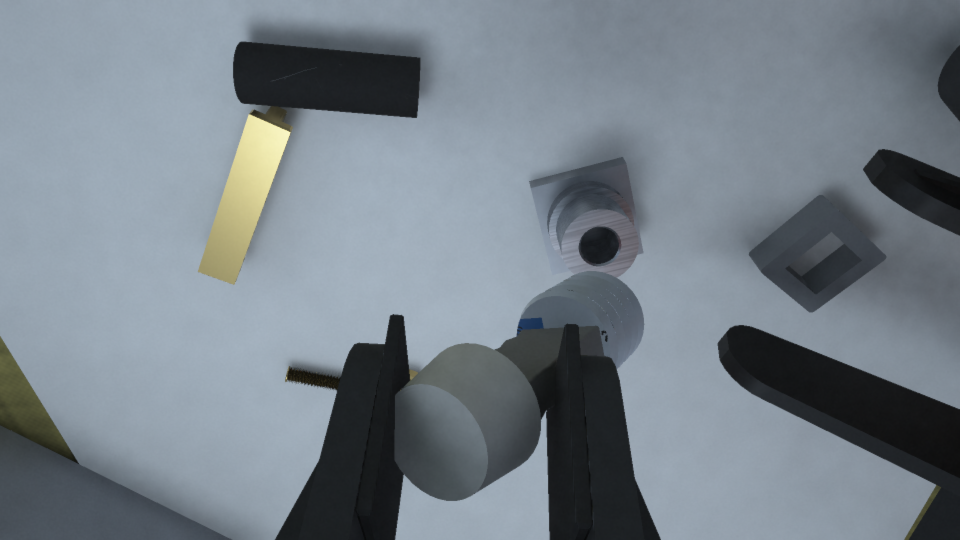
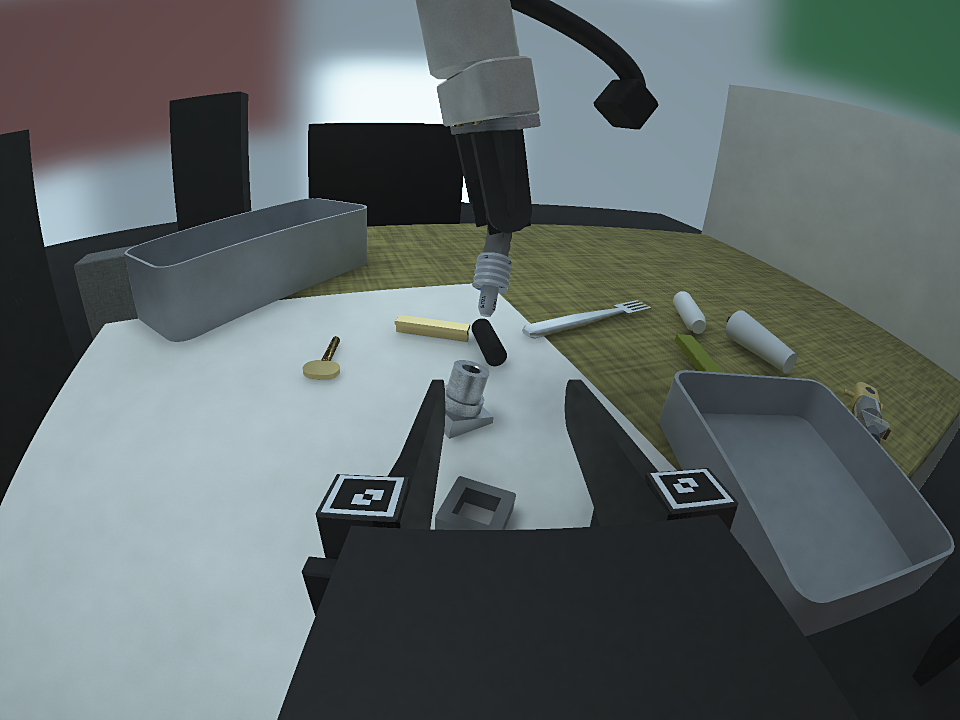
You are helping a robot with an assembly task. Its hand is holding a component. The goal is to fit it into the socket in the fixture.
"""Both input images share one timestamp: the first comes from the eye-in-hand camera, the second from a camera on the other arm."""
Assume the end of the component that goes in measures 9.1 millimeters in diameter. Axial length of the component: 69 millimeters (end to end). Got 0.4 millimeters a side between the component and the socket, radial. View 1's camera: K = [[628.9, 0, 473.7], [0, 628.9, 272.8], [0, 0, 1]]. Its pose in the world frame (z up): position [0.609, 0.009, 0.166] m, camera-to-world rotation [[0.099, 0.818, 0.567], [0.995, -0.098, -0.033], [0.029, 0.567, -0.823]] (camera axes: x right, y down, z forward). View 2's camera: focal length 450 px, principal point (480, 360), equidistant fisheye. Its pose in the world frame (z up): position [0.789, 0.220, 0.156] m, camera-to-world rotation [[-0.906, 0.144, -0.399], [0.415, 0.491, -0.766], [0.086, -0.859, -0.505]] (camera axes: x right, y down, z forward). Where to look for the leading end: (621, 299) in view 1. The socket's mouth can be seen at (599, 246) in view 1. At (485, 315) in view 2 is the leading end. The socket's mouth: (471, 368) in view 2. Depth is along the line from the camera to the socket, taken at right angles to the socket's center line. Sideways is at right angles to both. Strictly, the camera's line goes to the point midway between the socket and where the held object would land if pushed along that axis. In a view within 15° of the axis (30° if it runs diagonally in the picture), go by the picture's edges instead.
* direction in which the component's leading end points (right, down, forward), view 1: [0.52, -0.22, 0.83]
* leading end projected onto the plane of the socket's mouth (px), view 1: (599, 252)
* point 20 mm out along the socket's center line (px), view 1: (613, 274)
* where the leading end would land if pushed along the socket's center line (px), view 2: (469, 368)
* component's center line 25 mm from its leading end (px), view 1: (575, 334)

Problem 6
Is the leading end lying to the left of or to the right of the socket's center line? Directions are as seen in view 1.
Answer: left

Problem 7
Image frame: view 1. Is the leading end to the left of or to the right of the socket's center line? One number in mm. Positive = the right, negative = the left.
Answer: -0.7
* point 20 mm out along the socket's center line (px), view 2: (482, 334)

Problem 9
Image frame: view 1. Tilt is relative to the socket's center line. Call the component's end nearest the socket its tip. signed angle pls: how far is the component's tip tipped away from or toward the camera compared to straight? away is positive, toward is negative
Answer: +19°

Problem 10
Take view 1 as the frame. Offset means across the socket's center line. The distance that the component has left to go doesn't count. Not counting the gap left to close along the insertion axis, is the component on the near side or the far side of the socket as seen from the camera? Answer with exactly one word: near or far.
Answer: far

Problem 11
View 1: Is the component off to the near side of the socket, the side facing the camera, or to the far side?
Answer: far
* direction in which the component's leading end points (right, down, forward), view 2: [-0.16, 0.98, -0.13]

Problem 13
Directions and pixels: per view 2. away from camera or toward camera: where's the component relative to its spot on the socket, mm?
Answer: toward camera, 0.8 mm

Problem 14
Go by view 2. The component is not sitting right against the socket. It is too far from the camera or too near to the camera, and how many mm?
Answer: Too near to the camera, by 0.8 mm.
